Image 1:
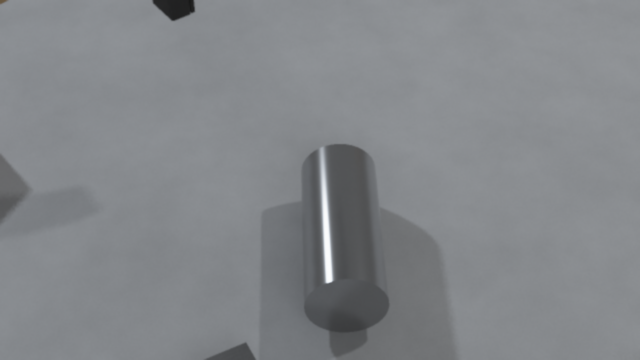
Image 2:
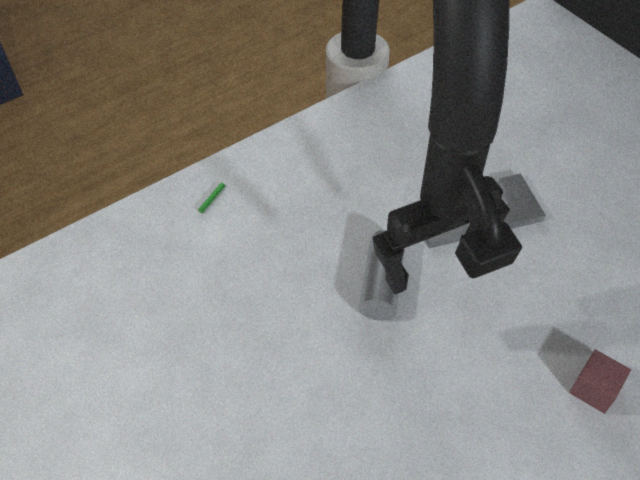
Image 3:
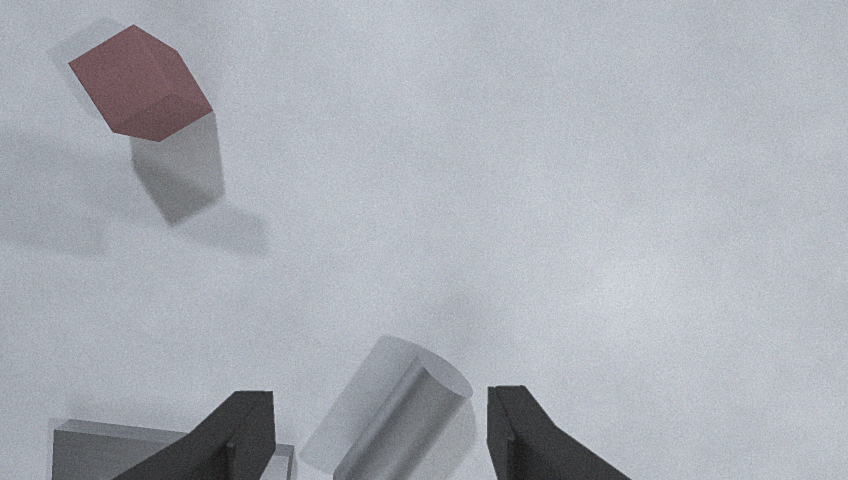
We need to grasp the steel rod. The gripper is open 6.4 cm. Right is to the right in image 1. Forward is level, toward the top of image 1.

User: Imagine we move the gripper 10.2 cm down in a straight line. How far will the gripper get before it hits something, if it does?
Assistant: All the way
